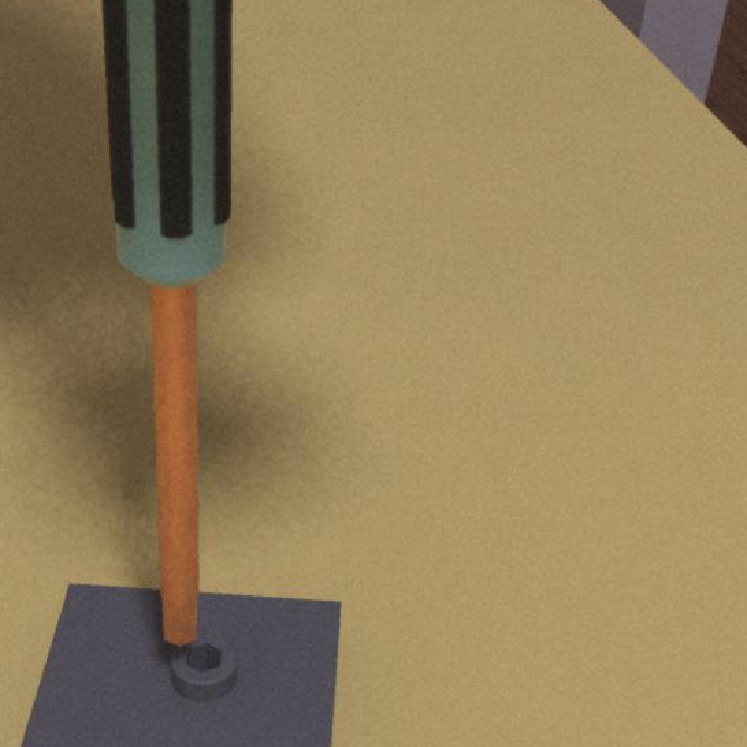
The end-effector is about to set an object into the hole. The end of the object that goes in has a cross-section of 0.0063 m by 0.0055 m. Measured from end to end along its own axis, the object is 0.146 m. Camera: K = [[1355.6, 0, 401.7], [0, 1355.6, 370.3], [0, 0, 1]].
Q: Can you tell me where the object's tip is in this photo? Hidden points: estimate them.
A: (180, 633)

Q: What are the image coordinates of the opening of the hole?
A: (204, 657)

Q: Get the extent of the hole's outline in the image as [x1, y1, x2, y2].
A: [186, 643, 222, 671]

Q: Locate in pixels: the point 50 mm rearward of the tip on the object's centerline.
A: (175, 400)

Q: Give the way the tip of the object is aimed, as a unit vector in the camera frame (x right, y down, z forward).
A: [-0.08, 0.80, 0.59]

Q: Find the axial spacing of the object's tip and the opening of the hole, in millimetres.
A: 11.1 mm

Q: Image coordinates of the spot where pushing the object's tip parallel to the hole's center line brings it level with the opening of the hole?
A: (181, 678)

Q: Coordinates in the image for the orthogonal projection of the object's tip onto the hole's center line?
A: (203, 613)

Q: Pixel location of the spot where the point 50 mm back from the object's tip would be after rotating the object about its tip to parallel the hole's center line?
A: (175, 400)

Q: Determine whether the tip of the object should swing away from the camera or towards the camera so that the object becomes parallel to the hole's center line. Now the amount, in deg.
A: 0 degrees

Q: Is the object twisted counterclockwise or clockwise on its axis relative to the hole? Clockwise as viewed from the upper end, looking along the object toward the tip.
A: counterclockwise

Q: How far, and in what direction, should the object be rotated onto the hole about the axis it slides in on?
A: 7 degrees clockwise

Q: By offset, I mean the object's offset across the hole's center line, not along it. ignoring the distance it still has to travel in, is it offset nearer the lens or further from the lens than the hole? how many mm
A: nearer the lens, 4.4 mm

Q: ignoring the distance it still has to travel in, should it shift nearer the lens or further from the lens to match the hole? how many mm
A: further from the lens, 4.4 mm

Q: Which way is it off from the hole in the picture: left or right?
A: Left

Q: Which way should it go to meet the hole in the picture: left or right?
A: Right

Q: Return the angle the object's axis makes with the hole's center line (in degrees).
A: 0 degrees
